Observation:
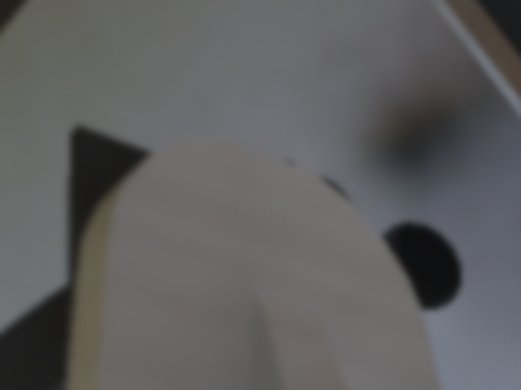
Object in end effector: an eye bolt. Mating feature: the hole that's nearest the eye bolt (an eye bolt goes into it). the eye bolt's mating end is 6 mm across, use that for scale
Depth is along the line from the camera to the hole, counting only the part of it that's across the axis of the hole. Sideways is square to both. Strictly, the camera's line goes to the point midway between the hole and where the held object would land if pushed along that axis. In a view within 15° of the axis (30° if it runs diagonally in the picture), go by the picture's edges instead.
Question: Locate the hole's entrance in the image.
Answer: [417, 267]
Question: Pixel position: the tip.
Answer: [317, 218]
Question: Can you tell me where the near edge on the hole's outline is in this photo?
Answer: [450, 242]
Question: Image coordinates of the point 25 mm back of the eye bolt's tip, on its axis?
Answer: [75, 353]
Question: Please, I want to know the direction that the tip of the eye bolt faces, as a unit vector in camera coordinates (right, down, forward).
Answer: [0.61, -0.34, 0.72]
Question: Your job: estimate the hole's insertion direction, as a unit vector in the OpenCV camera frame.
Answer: [0.61, -0.42, 0.67]
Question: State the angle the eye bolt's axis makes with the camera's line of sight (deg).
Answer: 34 deg
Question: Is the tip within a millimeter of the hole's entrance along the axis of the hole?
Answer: No
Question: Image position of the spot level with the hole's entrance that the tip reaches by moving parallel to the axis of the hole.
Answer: [358, 188]
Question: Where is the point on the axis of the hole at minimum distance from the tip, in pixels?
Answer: [378, 299]
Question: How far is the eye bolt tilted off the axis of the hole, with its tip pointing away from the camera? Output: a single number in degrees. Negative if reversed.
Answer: 4
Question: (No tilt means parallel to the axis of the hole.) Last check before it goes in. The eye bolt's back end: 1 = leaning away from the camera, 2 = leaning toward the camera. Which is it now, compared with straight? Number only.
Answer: 2
